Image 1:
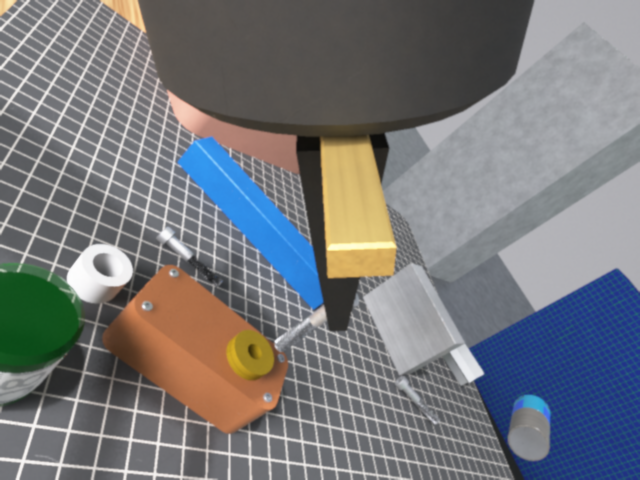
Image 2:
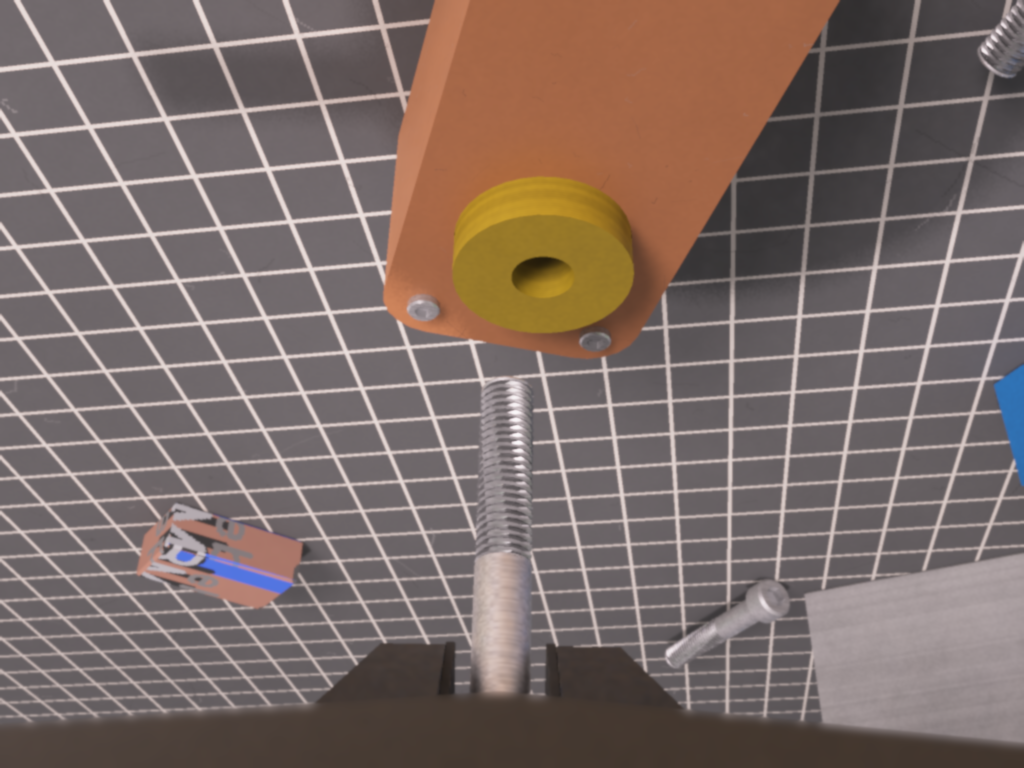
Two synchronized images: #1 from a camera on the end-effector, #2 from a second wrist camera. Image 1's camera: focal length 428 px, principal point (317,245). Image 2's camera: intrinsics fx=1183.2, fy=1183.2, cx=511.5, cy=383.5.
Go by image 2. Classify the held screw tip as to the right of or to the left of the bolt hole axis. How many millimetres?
4.0 mm left
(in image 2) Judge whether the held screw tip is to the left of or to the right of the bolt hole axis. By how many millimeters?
4.0 mm left
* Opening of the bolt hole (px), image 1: (254,351)
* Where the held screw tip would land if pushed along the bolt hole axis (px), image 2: (509,289)
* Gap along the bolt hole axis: 14.6 mm
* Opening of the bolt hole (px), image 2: (542,277)
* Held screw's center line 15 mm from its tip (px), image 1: (303,328)
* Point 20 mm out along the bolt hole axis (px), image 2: (543,419)
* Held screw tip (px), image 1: (279,345)
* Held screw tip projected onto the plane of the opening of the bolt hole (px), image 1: (258,361)
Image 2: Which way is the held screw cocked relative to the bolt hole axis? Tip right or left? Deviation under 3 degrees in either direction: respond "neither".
neither
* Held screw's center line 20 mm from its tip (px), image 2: (503,550)
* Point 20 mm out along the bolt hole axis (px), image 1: (284,329)
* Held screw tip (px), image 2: (507,390)
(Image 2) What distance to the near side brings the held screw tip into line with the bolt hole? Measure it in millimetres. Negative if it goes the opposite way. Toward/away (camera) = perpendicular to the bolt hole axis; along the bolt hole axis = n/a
2.3
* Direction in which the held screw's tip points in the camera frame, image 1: [-0.68, 0.57, 0.47]
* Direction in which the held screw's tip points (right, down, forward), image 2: [0.02, -0.82, 0.58]
